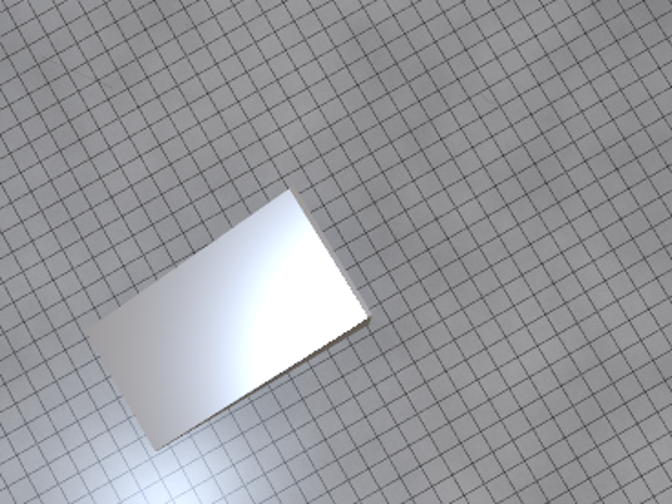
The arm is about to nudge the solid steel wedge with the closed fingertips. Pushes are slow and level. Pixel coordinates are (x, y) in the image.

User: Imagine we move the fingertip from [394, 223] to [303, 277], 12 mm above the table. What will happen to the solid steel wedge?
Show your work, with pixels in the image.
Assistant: In the image, it goes mostly left.
The center of mass is at [253, 307].
The push's line passes through the center of mass.
Pushing left, through the center of mass, slides it with almost no turn.
Answer: It slides along with almost no turn.
